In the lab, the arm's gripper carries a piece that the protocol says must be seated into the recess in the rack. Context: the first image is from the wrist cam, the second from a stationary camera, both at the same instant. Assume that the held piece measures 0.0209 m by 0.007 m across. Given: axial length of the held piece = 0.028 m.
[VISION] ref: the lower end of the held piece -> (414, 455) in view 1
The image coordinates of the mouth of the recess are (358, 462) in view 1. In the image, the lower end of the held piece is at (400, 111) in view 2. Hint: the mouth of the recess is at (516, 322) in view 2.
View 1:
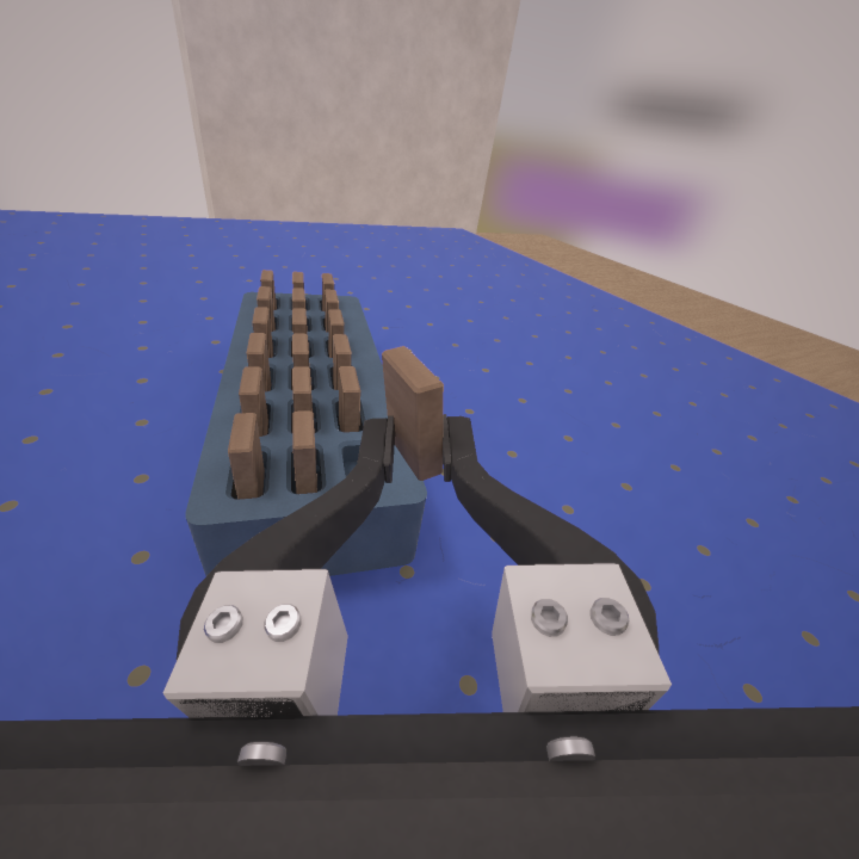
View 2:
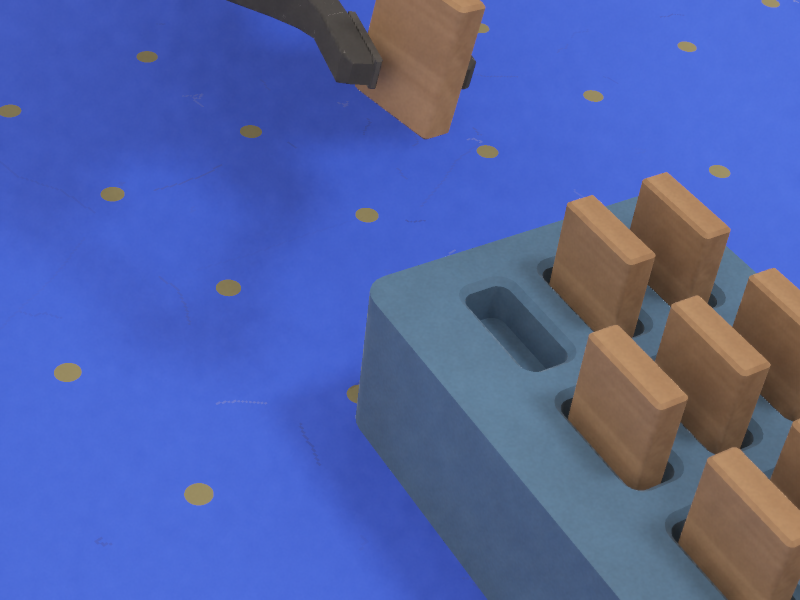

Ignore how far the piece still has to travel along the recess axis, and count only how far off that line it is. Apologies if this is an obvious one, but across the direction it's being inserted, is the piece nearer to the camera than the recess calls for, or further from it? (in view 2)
further
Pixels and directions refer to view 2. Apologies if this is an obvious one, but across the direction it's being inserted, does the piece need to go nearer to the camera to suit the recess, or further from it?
nearer
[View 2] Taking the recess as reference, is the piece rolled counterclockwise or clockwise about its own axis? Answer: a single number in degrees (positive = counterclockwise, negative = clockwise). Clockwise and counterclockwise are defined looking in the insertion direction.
12
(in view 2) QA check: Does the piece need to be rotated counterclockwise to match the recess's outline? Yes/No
No
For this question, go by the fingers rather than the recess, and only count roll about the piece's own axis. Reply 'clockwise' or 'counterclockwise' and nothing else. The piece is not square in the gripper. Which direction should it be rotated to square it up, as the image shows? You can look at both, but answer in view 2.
clockwise
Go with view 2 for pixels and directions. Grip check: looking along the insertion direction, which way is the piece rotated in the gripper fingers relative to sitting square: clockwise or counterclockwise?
Counterclockwise
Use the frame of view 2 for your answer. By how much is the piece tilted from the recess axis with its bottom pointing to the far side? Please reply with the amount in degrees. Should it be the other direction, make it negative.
-5
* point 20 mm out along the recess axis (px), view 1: (359, 419)
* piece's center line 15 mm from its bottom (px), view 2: (419, 42)
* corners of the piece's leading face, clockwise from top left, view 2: (356, 88), (377, 83), (444, 134), (424, 140)
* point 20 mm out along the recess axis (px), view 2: (532, 243)
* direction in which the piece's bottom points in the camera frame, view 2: [-0.23, 0.78, 0.59]
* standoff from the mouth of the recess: 31.4 mm
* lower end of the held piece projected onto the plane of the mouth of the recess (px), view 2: (385, 237)
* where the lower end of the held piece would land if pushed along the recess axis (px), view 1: (403, 529)
